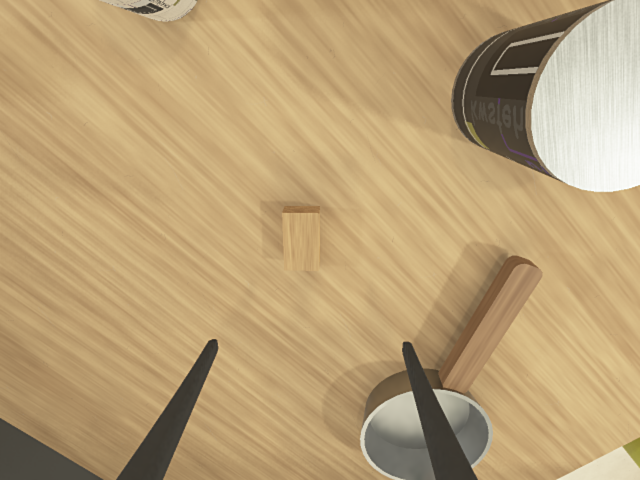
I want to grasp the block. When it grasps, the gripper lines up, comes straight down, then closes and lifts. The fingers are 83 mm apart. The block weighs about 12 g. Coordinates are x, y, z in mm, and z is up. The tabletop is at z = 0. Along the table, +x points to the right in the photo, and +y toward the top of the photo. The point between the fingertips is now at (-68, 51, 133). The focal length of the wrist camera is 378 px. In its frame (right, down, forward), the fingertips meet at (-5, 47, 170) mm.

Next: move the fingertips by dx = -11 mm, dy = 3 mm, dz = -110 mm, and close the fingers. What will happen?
The fingers miss it, and close on air.
